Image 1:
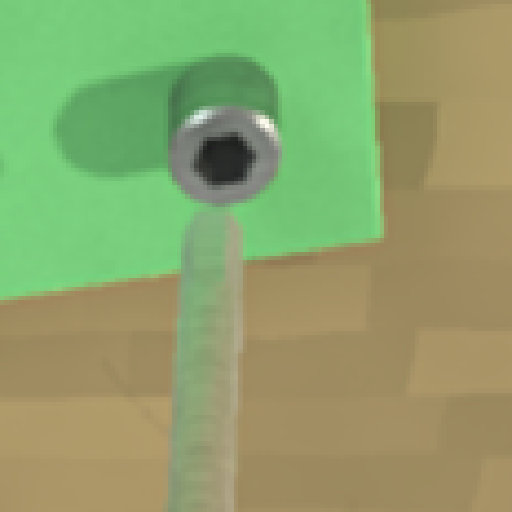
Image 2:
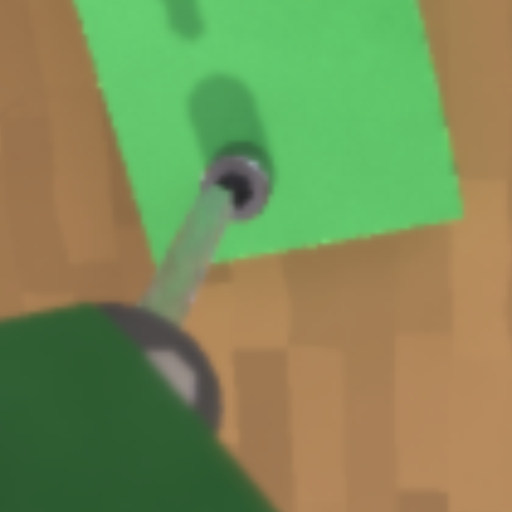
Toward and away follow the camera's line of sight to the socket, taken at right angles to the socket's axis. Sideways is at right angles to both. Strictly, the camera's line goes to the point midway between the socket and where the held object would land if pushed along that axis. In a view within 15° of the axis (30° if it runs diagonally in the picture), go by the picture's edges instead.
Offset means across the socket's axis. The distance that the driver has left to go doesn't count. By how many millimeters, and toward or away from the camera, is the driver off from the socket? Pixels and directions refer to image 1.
1.3 mm away from the camera.
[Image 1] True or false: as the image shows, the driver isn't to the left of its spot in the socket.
False
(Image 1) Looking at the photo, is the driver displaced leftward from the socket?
Yes
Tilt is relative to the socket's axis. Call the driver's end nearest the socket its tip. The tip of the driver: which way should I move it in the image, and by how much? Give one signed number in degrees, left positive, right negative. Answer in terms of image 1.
2°
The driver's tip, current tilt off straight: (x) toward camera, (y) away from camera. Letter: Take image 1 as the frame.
y
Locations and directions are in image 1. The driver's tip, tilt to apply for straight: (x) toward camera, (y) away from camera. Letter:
x
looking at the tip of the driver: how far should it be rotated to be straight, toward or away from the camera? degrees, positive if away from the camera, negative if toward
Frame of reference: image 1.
-2°
